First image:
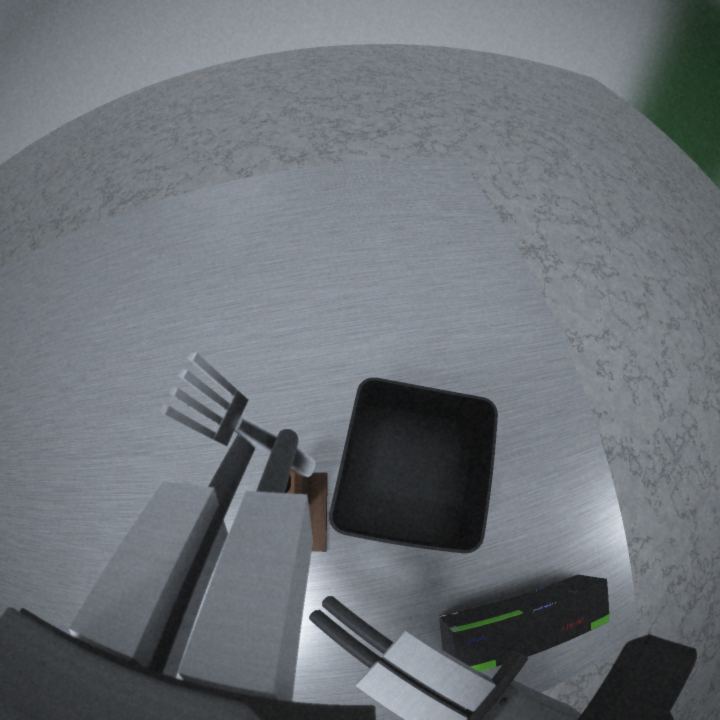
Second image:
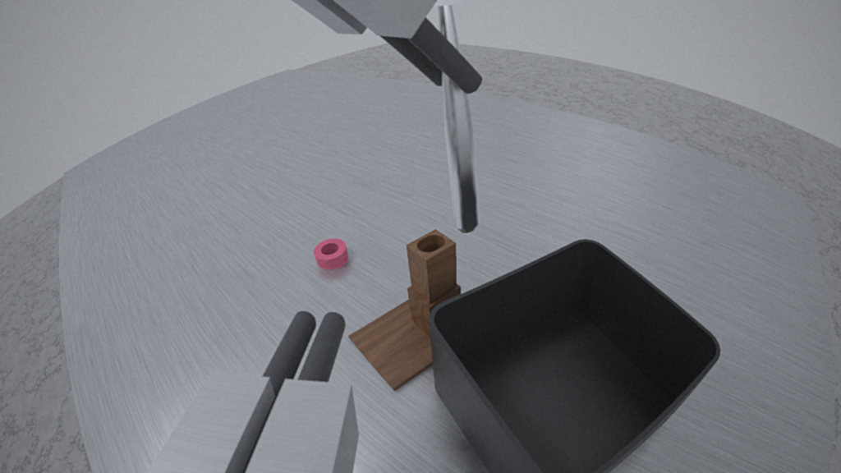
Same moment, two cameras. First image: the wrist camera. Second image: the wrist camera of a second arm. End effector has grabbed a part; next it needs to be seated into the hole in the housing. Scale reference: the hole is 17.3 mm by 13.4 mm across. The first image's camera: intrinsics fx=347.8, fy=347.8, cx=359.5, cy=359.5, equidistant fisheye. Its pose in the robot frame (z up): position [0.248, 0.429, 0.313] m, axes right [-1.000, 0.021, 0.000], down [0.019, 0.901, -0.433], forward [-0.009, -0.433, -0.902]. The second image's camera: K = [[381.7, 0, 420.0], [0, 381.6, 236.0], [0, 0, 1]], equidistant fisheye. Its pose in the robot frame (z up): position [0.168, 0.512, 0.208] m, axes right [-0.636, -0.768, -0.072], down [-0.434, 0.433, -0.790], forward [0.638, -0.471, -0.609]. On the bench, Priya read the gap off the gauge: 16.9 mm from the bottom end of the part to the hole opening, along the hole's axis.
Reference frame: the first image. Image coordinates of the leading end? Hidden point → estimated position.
(308, 467)
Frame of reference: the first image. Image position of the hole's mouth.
(281, 482)
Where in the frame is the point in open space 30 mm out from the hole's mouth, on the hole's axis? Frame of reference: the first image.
(271, 477)
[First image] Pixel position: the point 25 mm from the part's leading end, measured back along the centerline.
(298, 461)
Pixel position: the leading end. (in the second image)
(467, 229)
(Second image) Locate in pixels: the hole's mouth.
(431, 243)
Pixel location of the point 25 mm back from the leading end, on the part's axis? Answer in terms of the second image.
(464, 186)
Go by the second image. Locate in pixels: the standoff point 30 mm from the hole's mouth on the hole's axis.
(427, 199)
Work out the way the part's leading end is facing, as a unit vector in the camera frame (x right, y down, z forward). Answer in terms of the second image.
[0.13, 0.83, 0.54]
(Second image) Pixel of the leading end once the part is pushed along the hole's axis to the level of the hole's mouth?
(467, 254)
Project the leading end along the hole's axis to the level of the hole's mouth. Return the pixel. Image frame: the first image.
(312, 471)
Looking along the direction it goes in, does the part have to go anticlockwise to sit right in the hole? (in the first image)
Yes
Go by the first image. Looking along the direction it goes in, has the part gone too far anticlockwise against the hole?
No
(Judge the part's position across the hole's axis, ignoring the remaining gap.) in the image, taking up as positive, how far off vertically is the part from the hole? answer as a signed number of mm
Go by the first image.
+9 mm
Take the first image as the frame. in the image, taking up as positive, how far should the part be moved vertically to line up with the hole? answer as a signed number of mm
-9 mm
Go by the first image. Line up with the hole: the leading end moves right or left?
left
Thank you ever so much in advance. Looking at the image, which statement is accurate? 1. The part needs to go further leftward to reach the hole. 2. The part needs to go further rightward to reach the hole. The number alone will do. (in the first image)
1
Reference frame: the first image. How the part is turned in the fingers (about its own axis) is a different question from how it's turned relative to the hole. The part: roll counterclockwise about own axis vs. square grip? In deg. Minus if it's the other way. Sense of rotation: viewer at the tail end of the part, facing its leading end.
-20.8
